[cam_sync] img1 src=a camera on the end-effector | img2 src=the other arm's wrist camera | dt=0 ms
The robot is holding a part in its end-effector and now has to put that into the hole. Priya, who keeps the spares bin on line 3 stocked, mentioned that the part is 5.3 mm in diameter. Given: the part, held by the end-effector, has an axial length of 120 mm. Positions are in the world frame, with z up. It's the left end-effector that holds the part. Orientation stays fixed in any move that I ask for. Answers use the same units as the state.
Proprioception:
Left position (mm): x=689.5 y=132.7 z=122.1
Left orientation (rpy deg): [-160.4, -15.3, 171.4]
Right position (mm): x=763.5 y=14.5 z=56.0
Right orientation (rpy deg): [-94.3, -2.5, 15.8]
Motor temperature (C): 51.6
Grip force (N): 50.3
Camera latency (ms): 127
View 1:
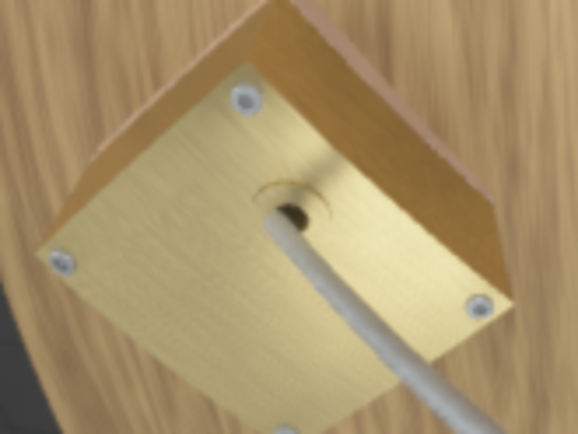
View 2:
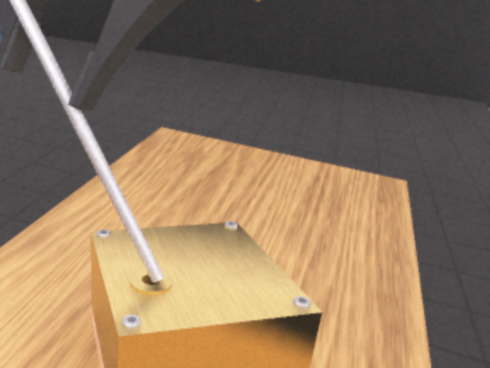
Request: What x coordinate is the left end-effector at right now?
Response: 689.5 mm
